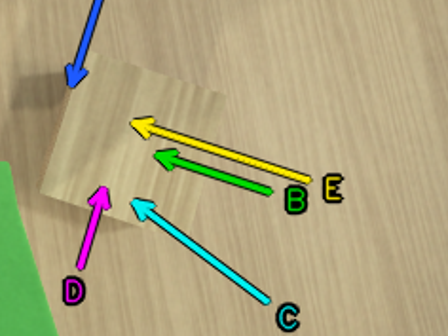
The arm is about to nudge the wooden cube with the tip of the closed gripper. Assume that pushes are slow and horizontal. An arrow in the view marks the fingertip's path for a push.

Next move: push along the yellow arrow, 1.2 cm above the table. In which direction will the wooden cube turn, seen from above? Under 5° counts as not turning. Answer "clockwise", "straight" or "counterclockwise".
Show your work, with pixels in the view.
The push goes from [308, 180] to [134, 123].
In the view, it goes mostly left.
The center of mass is at [121, 144].
The push's line passes above the center of mass.
Pushing left, above the center of mass, turns it counterclockwise.
Answer: counterclockwise
